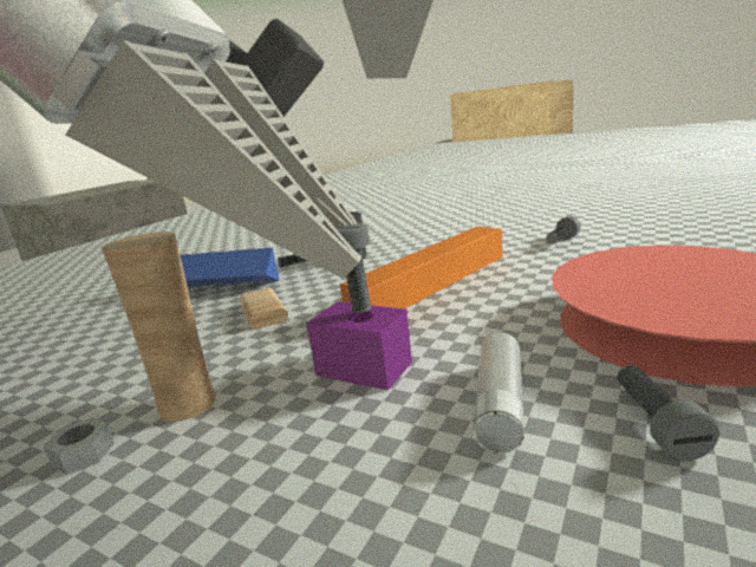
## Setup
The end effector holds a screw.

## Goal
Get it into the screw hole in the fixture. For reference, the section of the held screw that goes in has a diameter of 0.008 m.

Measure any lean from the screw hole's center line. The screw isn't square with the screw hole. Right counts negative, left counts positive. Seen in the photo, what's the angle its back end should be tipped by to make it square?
-2°
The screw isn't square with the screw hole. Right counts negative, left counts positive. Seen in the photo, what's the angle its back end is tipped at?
2°
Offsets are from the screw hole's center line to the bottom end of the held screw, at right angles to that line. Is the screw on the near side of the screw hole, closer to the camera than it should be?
No
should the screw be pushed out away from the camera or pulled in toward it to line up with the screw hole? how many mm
pulled in toward the camera, 3 mm
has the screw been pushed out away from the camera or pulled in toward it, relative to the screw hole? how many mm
pushed out away from the camera, 3 mm
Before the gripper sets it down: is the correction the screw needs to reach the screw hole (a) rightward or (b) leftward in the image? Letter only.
b
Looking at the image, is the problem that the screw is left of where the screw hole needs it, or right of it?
It's right of it.
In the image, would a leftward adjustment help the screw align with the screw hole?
Yes
